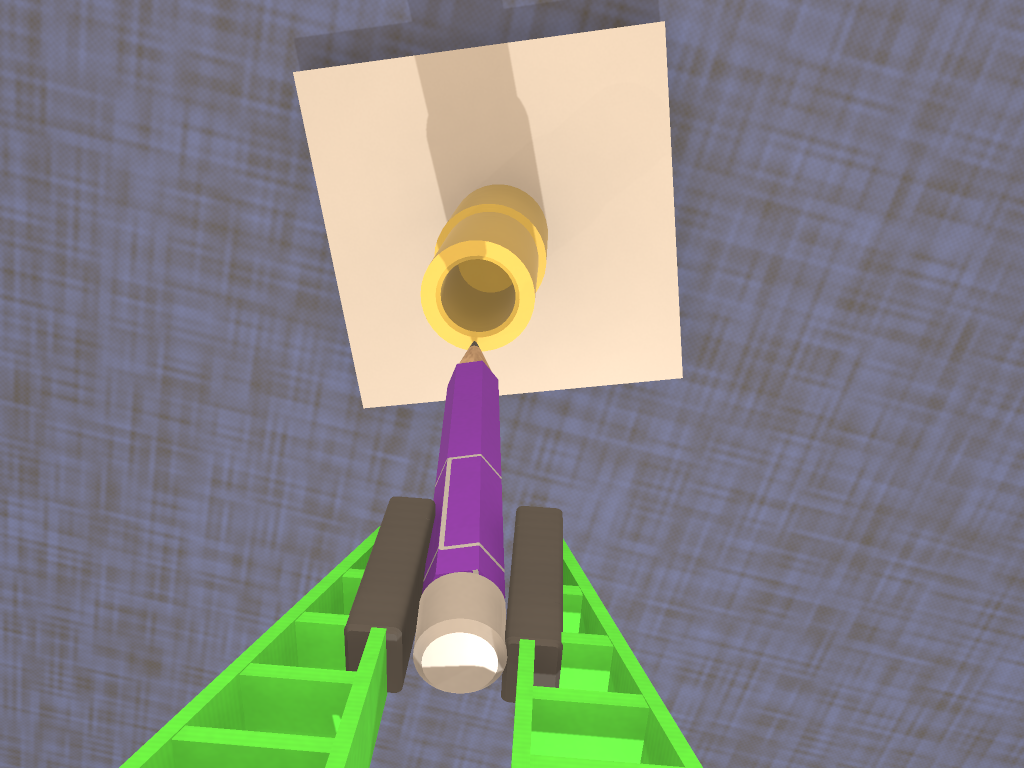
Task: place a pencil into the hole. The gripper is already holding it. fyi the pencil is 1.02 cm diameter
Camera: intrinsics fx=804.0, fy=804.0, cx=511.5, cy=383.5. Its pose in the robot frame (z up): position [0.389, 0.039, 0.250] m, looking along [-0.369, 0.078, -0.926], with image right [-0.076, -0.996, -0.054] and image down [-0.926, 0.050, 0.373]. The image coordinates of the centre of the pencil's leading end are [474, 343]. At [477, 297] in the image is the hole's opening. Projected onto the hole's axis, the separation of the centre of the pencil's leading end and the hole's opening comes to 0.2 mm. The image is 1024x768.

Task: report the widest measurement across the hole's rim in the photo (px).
76
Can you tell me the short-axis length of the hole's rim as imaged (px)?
72
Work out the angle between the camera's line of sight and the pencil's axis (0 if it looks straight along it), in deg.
20
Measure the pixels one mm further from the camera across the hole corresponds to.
4.4
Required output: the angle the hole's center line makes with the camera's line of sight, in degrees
17
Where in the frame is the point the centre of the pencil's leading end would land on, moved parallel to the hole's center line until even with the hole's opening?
[474, 343]
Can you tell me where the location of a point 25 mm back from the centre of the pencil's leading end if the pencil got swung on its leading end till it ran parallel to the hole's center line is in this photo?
[462, 385]
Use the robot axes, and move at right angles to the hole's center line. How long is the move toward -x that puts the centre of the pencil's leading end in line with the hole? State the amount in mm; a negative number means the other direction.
-10.5
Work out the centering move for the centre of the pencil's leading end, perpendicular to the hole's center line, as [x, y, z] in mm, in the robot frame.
[10.5, -1.6, 0.0]
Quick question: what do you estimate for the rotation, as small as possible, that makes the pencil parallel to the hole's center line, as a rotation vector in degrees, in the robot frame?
[-5, 1, 0]
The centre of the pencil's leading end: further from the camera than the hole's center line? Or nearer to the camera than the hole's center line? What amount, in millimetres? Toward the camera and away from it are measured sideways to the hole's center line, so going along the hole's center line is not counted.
10.4 mm further
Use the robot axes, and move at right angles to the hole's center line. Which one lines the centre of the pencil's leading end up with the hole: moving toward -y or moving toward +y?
-y
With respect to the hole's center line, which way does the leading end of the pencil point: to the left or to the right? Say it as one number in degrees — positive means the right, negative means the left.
-5
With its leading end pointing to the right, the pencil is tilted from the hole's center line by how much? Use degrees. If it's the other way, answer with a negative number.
-5
